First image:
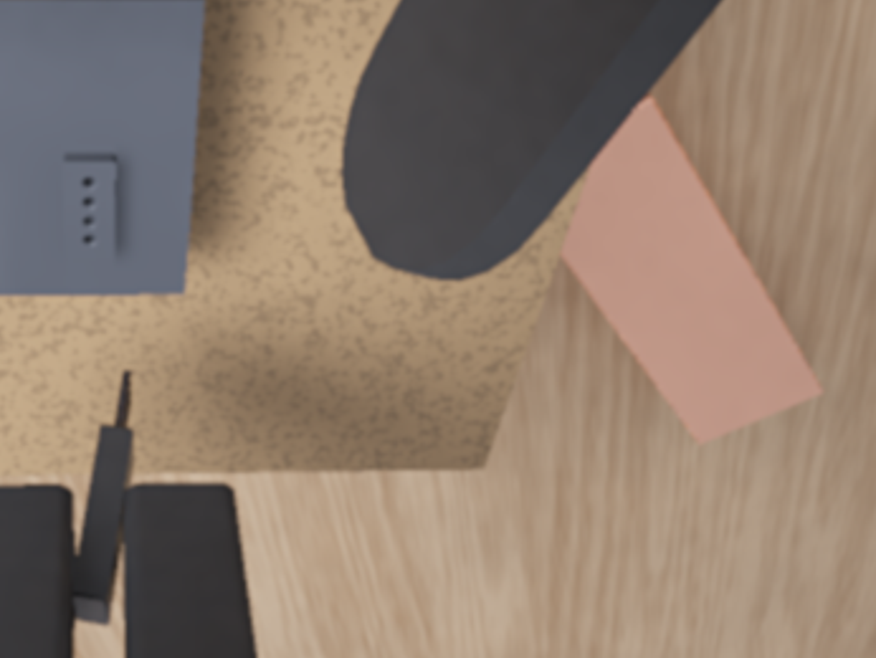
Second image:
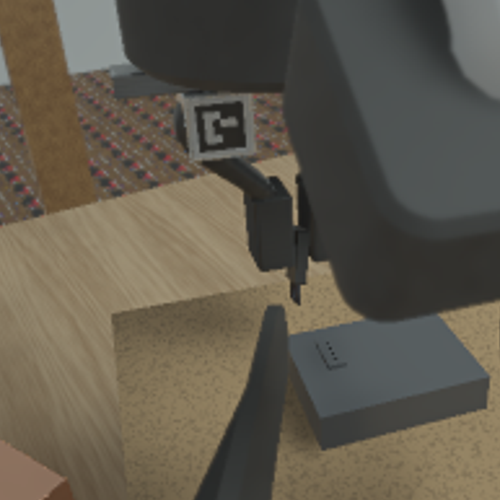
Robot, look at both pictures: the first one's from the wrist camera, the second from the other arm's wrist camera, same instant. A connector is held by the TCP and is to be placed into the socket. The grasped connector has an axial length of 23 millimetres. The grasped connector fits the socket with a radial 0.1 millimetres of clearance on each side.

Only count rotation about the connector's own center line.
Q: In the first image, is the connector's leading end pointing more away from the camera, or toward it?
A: Away
